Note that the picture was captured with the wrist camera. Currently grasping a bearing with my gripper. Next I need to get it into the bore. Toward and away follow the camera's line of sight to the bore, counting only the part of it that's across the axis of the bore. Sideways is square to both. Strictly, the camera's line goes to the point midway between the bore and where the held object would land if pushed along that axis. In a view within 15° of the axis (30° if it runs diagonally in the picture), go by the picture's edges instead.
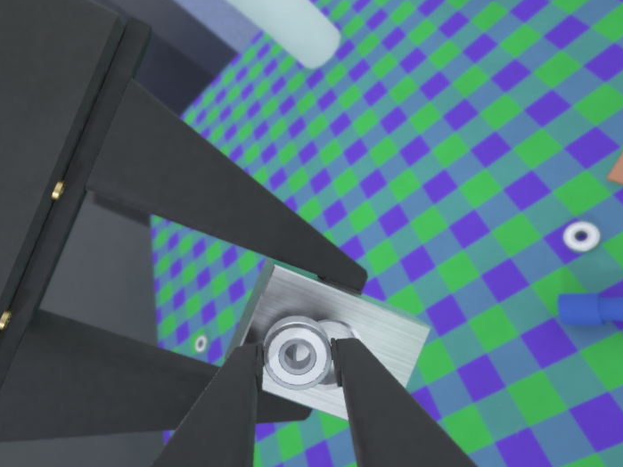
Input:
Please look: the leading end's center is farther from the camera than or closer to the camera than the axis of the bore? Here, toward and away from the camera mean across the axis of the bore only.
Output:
Closer
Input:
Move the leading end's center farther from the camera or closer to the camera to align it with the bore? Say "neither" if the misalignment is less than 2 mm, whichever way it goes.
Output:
Farther
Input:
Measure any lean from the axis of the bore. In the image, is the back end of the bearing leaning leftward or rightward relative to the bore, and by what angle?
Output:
Leftward, 8.6°
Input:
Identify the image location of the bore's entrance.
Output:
(329, 354)
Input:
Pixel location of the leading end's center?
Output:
(297, 348)
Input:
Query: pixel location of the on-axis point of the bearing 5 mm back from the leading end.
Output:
(297, 355)
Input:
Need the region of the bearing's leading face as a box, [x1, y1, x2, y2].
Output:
[263, 315, 330, 380]
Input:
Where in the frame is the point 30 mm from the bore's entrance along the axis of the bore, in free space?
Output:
(362, 404)
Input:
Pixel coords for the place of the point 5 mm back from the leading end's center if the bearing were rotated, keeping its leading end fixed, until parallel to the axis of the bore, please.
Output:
(300, 355)
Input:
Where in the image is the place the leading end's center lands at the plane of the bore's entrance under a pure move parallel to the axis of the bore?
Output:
(294, 343)
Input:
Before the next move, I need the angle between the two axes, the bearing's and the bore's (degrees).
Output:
9.8
